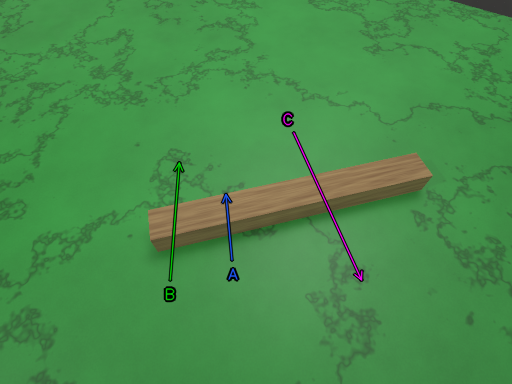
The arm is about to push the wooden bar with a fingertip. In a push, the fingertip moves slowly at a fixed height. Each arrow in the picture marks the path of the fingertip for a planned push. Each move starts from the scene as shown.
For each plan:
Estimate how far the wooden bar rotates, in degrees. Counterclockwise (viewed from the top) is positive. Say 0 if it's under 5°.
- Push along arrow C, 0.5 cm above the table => -46
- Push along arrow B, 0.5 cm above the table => -36
